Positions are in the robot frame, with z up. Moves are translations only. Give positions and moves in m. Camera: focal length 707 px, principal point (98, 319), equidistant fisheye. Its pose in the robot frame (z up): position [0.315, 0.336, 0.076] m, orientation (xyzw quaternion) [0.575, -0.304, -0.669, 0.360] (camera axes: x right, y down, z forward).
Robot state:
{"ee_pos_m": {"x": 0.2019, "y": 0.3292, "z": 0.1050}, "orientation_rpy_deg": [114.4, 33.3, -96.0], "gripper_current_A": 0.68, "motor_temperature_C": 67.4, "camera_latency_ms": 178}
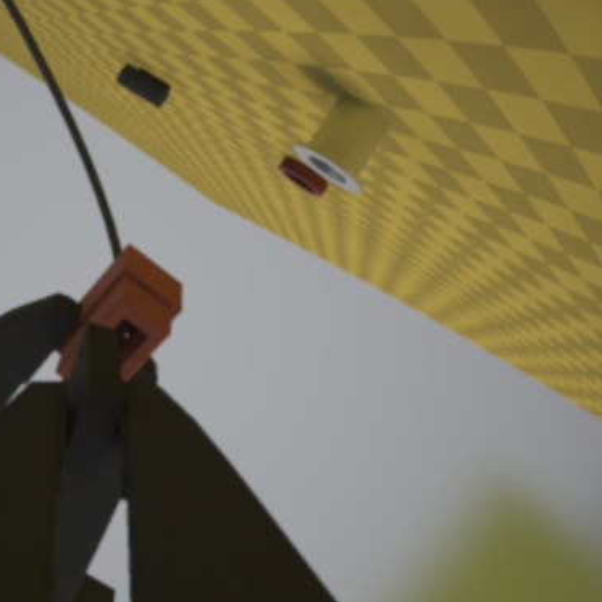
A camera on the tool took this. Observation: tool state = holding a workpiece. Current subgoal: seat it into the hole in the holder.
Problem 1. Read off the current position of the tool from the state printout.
{"x": 0.2019, "y": 0.3292, "z": 0.1050}
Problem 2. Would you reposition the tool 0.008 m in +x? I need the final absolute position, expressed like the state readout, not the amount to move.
{"x": 0.2099, "y": 0.3292, "z": 0.1050}
